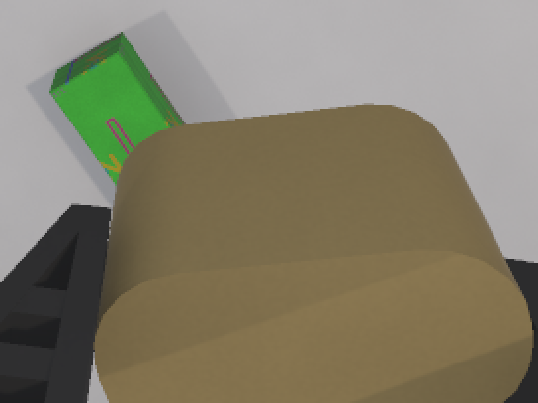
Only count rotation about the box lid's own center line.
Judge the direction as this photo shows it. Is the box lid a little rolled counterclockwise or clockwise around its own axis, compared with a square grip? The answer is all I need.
Counterclockwise

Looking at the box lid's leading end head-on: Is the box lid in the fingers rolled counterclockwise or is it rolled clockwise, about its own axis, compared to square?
Clockwise

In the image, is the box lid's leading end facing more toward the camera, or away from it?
Away

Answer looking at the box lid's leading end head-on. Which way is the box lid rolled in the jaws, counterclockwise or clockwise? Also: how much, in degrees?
Clockwise, 16 deg
